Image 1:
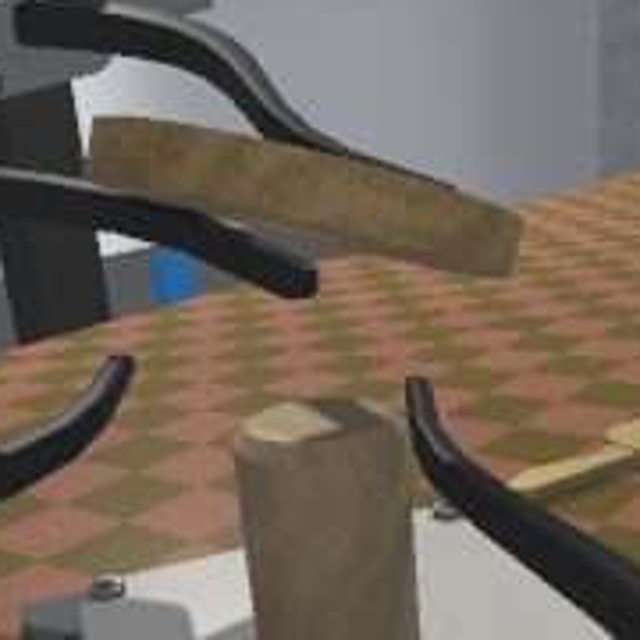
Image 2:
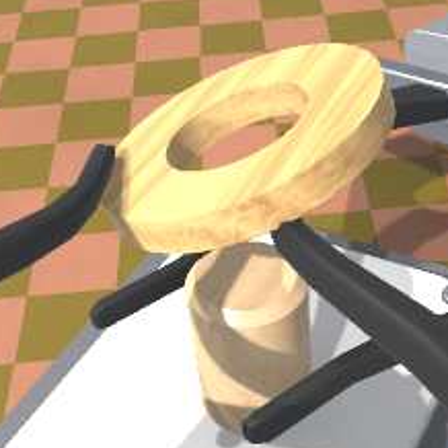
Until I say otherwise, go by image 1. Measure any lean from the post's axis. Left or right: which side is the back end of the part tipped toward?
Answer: Right
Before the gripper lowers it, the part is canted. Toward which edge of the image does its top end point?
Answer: Right
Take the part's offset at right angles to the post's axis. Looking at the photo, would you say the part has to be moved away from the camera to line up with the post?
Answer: Yes
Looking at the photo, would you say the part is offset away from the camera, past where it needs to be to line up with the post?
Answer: No
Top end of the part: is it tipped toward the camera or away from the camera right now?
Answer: away
